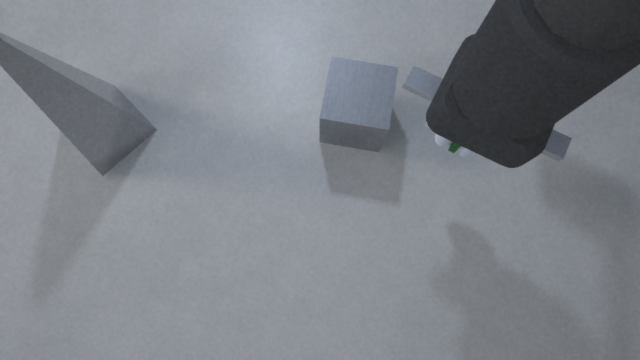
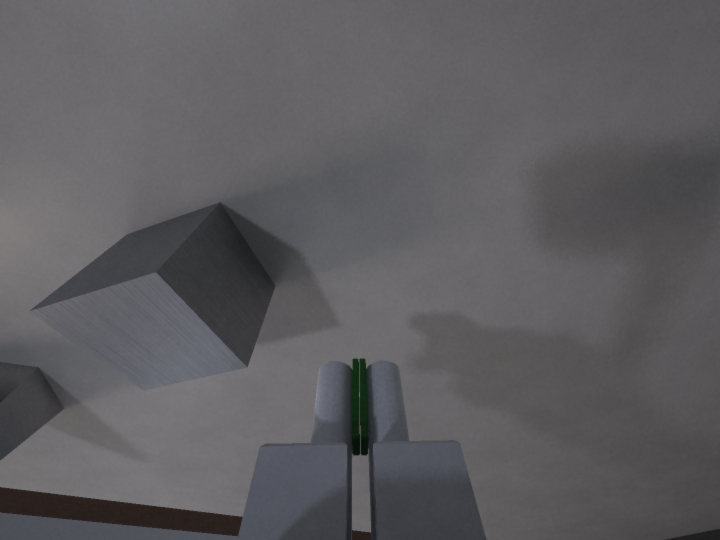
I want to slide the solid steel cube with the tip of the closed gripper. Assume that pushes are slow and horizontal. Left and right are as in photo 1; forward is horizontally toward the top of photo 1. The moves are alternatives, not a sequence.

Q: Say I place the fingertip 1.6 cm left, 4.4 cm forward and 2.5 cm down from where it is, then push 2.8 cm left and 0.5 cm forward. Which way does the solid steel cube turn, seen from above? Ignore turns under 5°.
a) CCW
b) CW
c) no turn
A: a

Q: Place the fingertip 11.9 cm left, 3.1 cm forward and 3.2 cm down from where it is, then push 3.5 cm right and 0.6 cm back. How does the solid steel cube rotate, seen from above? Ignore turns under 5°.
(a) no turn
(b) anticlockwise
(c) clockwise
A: b

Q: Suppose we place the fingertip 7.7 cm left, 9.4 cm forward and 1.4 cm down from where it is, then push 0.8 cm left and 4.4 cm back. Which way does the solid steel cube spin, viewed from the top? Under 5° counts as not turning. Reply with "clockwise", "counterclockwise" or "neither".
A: counterclockwise

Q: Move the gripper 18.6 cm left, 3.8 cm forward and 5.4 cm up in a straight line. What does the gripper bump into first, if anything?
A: Nothing

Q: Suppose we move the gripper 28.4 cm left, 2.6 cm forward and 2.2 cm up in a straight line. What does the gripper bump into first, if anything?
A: The steel pyramid

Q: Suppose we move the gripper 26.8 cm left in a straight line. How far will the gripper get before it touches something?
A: About 22.6 cm
